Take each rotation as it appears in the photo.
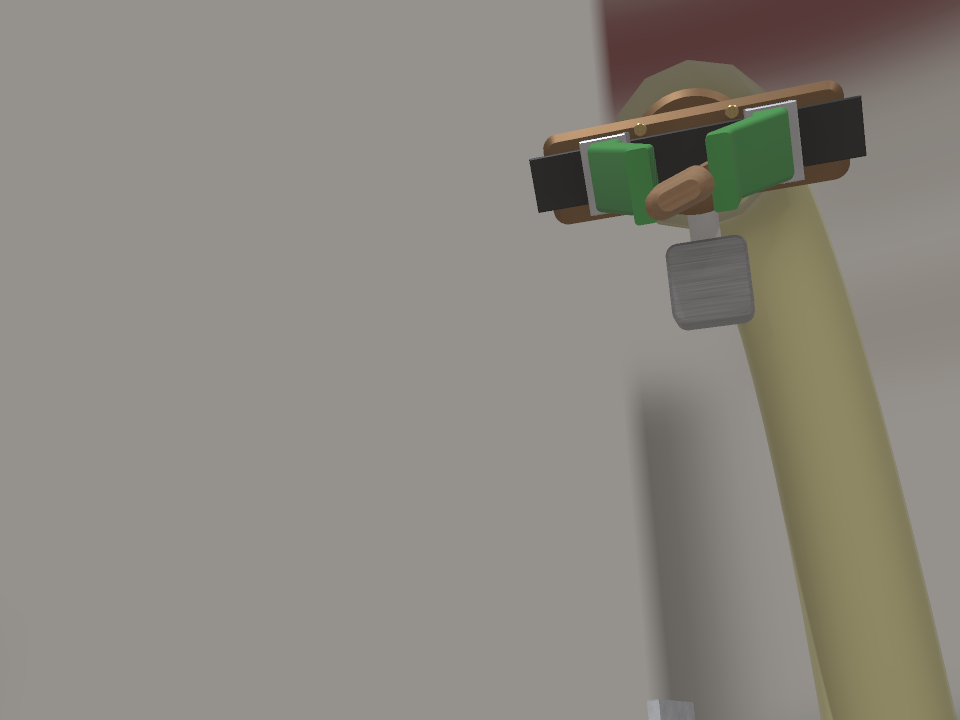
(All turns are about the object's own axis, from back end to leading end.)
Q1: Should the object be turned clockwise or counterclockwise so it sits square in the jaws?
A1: clockwise

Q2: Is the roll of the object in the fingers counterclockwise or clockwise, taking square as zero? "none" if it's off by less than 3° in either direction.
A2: counterclockwise
